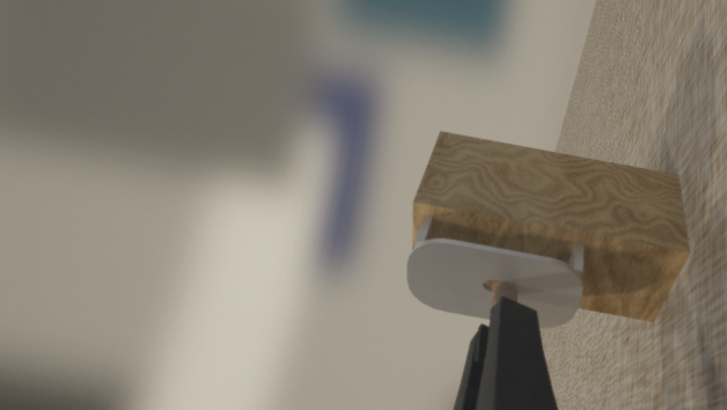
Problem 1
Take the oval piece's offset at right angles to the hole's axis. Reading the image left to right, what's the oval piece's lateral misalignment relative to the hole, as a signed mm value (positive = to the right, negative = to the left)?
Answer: +3.1 mm
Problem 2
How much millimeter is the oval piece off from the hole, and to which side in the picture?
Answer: 3.1 mm to the right
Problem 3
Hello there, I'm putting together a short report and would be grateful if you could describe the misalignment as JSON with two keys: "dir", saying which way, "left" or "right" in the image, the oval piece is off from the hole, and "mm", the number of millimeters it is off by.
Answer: {"dir": "right", "mm": 3.1}
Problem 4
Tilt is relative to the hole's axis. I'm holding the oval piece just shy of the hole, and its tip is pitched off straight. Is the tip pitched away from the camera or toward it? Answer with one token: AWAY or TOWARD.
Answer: AWAY
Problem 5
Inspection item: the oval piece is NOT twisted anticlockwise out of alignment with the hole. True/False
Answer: True
